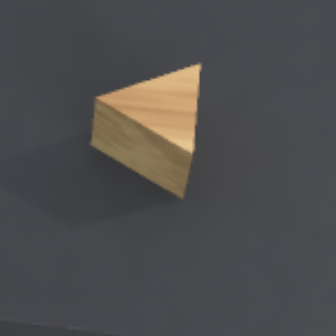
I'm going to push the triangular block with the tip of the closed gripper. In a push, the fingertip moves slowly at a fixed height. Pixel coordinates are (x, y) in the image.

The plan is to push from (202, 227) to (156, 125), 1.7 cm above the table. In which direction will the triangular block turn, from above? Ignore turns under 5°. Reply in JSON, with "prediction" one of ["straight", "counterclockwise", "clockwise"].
{"prediction": "counterclockwise"}
